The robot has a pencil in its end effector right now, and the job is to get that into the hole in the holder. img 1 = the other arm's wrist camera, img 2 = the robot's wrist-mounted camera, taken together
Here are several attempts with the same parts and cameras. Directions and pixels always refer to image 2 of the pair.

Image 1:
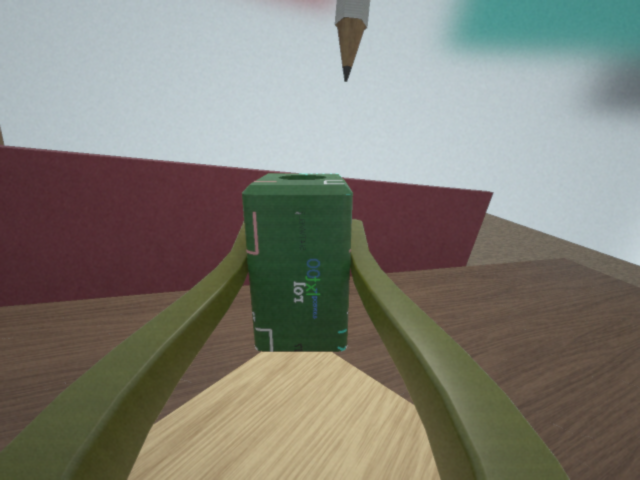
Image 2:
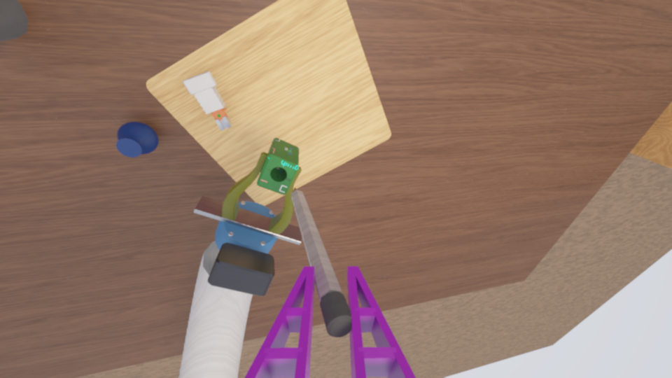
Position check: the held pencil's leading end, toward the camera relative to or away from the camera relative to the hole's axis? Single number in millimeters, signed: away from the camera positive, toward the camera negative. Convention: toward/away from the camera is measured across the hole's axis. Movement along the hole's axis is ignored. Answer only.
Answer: -3

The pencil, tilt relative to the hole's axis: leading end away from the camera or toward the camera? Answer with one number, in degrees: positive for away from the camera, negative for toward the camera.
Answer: 8
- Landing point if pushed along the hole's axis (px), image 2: (295, 173)

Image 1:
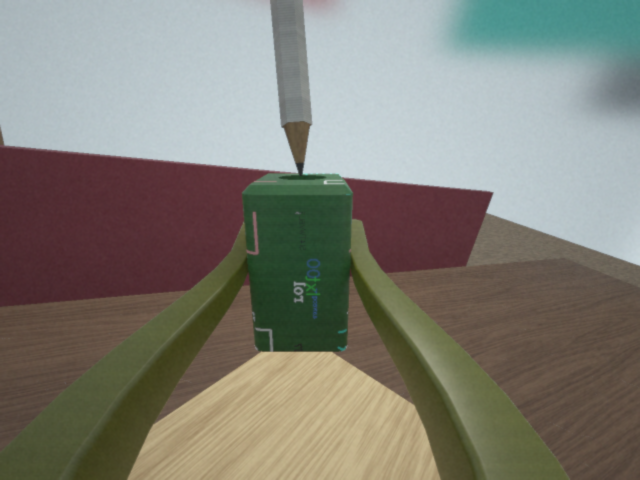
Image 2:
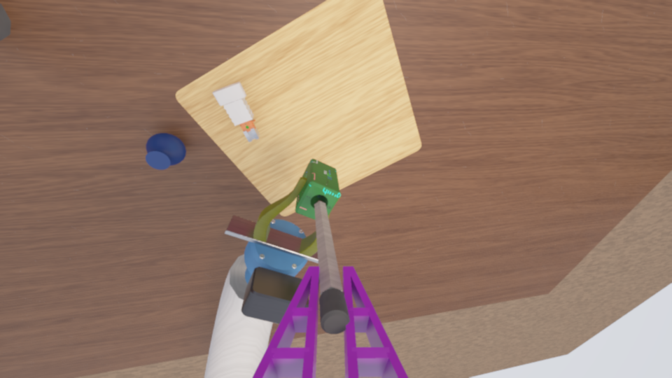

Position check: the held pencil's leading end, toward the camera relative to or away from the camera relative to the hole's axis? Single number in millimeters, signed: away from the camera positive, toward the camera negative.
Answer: -2

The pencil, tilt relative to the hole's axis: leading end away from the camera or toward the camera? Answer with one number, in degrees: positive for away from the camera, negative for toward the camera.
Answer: 14
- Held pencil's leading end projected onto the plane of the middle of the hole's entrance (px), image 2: (319, 200)

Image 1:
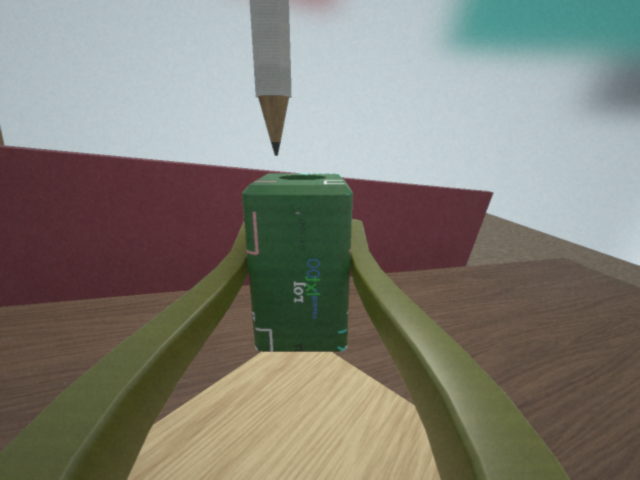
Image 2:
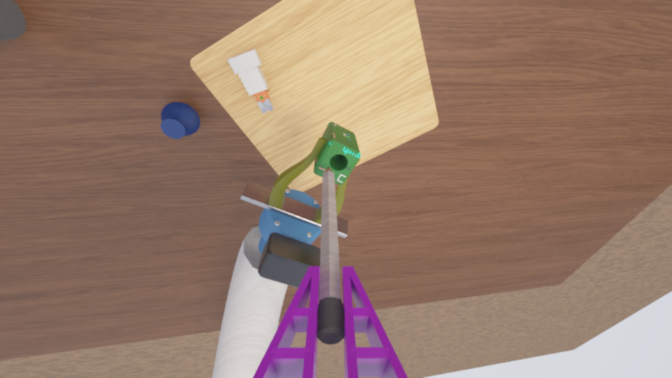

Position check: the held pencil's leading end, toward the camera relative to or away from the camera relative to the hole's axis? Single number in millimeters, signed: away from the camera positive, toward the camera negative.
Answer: 0

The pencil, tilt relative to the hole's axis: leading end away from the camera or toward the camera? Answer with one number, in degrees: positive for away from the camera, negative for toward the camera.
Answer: 0
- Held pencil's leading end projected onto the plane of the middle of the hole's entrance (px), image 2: (328, 163)

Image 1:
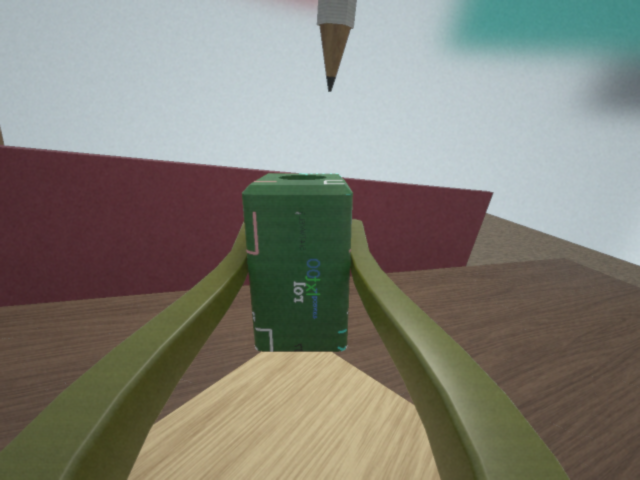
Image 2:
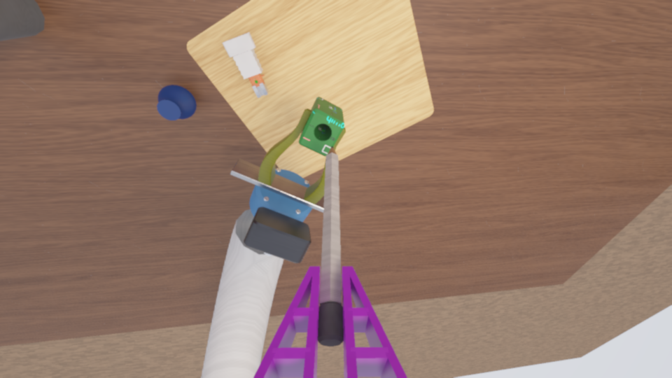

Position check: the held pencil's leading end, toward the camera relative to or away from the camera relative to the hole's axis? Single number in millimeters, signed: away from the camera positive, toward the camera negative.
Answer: 2

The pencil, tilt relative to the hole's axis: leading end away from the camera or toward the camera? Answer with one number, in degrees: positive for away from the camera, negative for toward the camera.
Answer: -10
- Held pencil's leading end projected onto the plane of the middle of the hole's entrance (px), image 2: (332, 135)

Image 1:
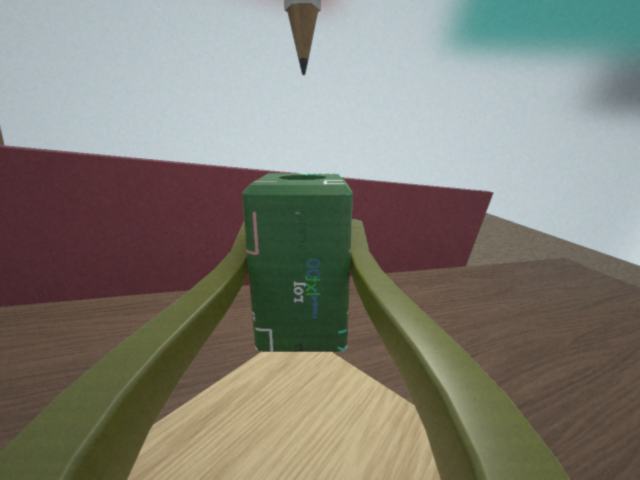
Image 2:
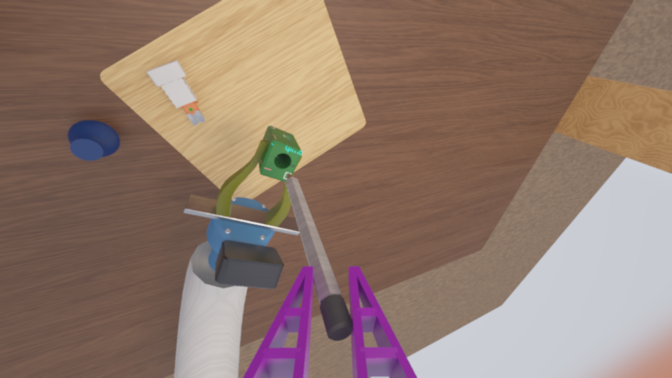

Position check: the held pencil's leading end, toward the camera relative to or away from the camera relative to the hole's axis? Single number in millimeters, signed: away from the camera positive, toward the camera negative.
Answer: -1

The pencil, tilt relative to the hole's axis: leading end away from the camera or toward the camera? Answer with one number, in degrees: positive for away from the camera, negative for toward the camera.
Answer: 0
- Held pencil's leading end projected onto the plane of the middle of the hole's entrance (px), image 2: (284, 159)

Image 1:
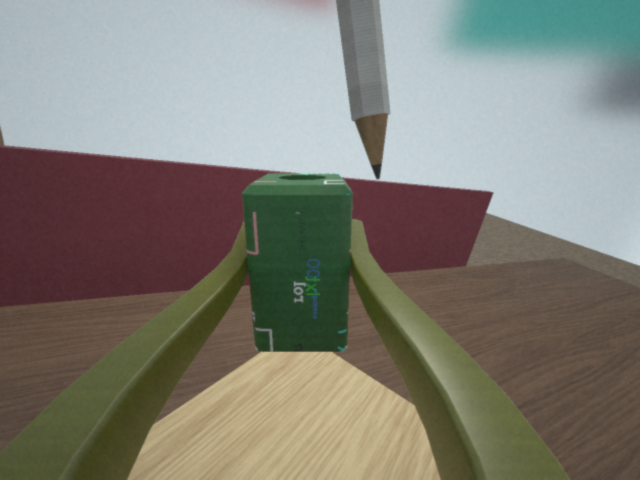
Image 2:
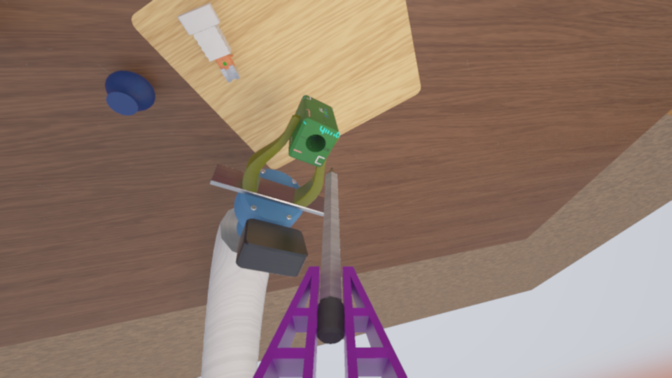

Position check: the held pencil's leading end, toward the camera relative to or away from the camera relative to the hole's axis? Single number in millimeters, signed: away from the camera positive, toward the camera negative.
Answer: 22

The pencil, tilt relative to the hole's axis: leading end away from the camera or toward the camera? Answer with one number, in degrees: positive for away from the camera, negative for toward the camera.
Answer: 9
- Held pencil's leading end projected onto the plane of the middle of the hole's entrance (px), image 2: (331, 167)
